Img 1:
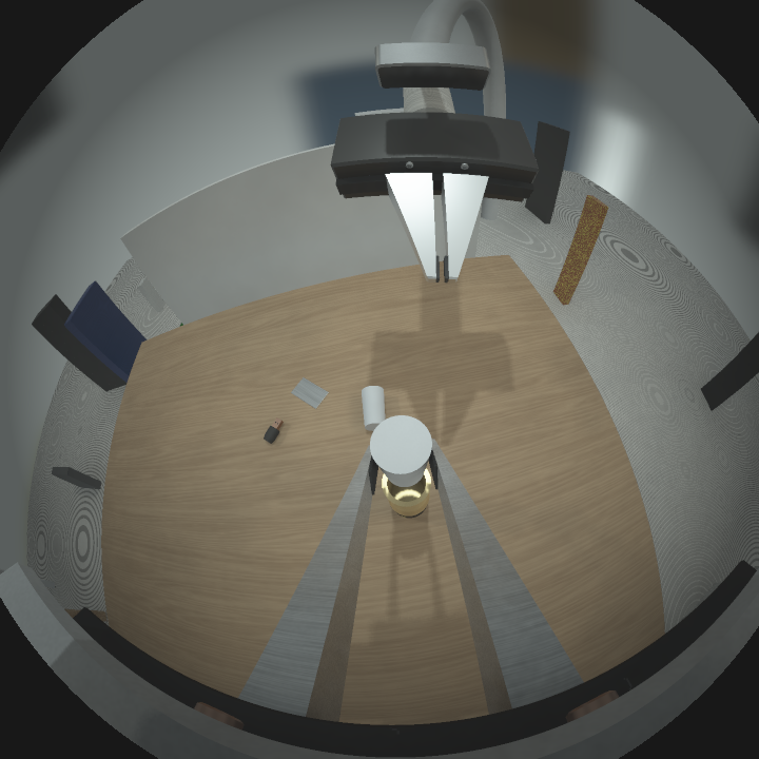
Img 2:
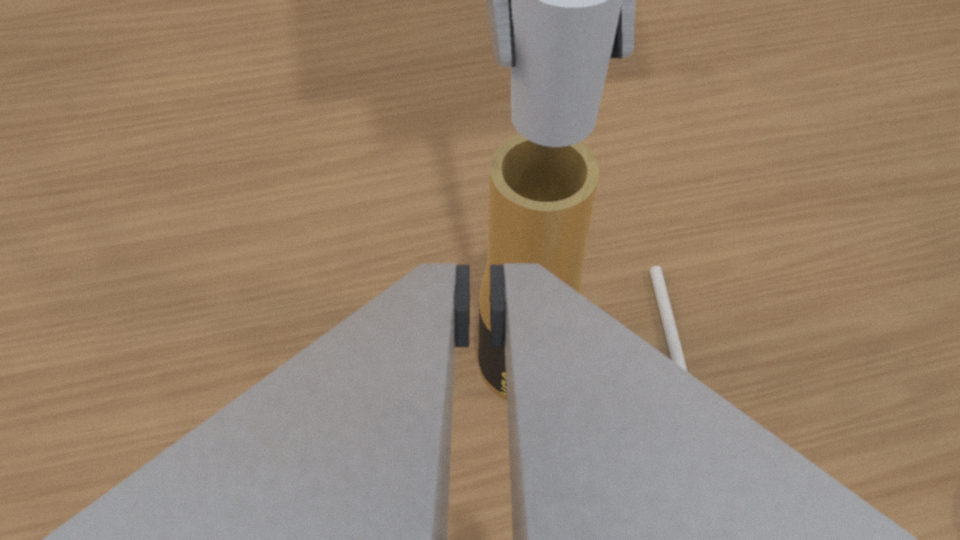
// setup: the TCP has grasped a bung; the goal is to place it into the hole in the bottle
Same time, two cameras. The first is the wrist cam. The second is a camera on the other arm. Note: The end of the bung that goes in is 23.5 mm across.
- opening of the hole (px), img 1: (406, 482)
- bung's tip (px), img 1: (404, 467)
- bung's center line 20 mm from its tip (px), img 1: (403, 458)
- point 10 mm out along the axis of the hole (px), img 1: (405, 479)
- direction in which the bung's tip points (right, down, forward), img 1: [0.09, 0.53, 0.84]
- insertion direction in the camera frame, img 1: [0.09, 0.53, 0.84]
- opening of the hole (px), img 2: (544, 169)
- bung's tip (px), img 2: (553, 116)
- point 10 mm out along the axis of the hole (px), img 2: (547, 144)
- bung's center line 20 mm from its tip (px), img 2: (560, 54)
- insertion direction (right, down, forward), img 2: [-0.01, 0.59, 0.81]
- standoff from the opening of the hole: 24 mm
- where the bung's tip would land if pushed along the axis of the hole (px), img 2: (546, 180)
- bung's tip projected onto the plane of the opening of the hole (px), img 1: (406, 476)
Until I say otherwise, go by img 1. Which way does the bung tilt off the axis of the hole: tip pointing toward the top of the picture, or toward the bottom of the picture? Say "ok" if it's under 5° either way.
ok
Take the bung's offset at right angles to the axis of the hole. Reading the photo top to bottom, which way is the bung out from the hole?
Toward the top
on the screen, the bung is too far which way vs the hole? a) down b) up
b
